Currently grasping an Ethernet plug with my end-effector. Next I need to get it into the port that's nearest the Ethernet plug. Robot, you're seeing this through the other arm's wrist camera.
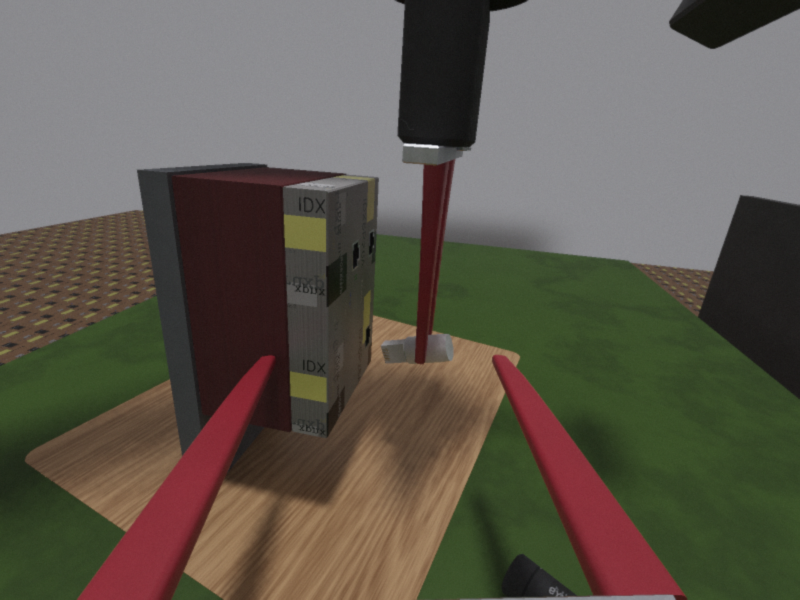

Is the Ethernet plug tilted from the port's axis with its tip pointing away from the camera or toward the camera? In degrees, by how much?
away, 16°
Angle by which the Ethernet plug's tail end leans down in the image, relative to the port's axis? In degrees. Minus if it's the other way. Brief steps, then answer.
Tip at (384, 352)
30 mm back along its center line: (433, 348)
If it were straight, that would be at (435, 360)
The difference has a component of 11.2 px up in the image
At about 1.79 px/mm, that's 11.2 / 1.79 = 6.3 mm
Its tail end leans asin(6.3 / 30) = 12° that way, so its tip points down in the image
Answer: -12
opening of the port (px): (367, 336)
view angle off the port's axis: 76°
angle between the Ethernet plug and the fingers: 72°
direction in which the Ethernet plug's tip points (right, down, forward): [-0.91, 0.12, 0.40]
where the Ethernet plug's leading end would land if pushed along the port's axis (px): (362, 348)
